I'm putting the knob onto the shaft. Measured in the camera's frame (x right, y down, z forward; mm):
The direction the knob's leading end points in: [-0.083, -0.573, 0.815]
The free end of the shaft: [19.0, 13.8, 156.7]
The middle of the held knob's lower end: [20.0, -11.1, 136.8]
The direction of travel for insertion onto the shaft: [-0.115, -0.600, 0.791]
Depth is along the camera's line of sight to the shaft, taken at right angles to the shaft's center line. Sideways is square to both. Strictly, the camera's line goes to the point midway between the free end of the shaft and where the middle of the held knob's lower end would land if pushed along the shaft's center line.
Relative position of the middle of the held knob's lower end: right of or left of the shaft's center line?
right

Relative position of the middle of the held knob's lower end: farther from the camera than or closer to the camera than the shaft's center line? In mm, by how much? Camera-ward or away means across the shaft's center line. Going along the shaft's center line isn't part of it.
29.7 mm closer

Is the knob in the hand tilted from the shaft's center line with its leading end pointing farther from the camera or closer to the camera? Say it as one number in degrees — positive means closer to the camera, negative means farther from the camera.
-3

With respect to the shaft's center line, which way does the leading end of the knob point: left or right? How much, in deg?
1° right
